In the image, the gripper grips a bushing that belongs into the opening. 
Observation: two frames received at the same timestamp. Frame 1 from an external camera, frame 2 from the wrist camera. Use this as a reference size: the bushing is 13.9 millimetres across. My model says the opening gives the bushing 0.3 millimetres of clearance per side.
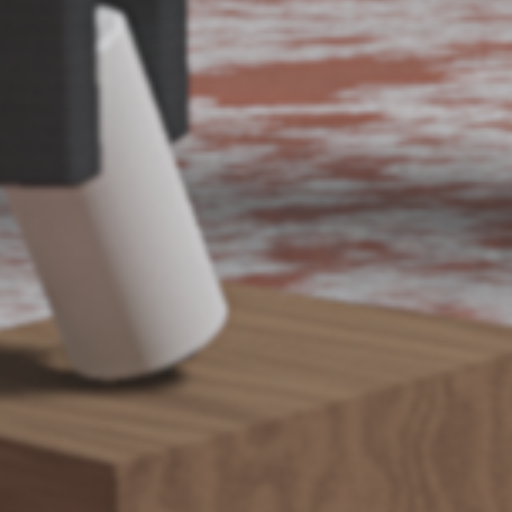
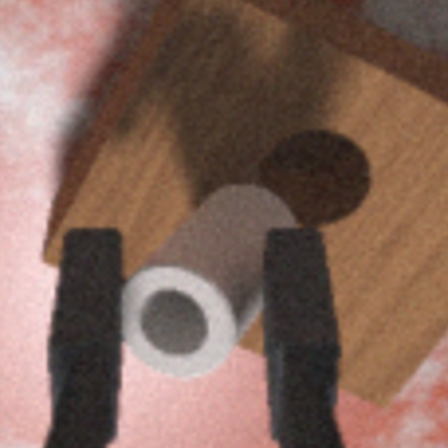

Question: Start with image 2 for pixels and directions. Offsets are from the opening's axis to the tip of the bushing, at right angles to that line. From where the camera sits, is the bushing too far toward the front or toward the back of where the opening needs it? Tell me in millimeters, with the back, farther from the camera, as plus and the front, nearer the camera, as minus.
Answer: +4.8 mm
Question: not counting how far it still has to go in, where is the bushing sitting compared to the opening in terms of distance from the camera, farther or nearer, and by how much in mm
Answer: farther, 4.8 mm
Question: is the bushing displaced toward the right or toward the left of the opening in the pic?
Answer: toward the left
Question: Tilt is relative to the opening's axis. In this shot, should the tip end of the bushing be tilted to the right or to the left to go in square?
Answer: It should be tilted to the left.
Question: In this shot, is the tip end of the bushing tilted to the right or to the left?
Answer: It's tilted to the right.
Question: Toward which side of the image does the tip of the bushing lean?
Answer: Right
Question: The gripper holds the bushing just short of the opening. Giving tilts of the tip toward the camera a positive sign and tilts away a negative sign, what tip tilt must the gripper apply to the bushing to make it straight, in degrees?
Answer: +13.3°
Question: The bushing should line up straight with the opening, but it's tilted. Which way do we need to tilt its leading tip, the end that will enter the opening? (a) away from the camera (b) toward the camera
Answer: b
